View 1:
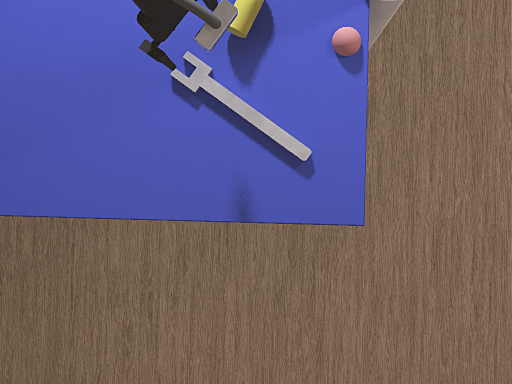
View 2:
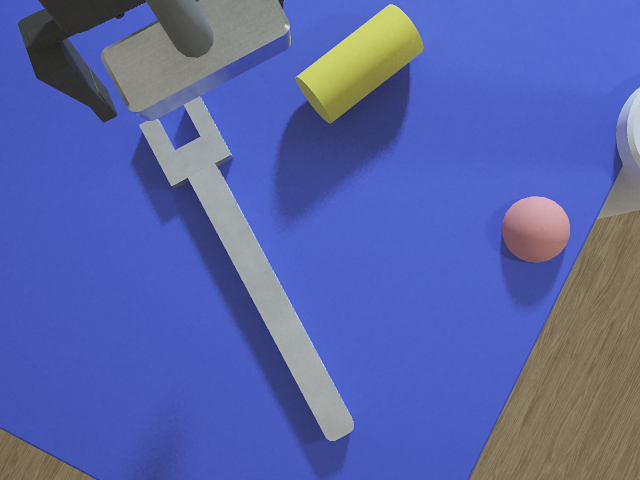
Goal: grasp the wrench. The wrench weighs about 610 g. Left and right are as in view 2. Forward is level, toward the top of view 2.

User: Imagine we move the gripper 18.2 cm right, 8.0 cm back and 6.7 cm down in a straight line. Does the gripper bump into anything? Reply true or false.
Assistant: false
